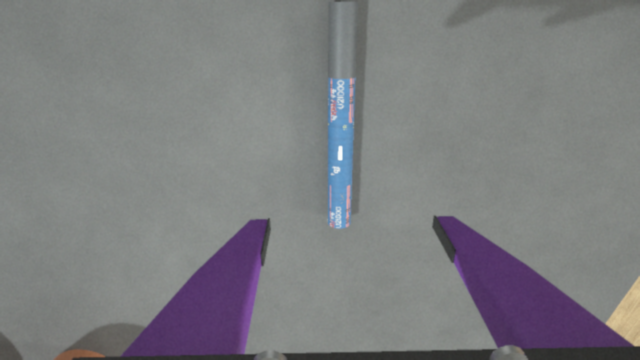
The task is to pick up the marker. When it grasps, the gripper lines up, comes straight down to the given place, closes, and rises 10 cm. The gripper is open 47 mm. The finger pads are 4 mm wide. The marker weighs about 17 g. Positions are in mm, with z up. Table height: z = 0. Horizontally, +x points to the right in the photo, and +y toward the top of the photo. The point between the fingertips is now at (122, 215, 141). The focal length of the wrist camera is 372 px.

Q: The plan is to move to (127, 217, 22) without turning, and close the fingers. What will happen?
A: The fingers miss it, and close on air.

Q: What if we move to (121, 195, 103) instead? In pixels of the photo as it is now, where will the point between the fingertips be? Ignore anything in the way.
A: (337, 215)

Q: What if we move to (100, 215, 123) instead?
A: (280, 195)

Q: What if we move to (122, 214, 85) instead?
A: (339, 156)
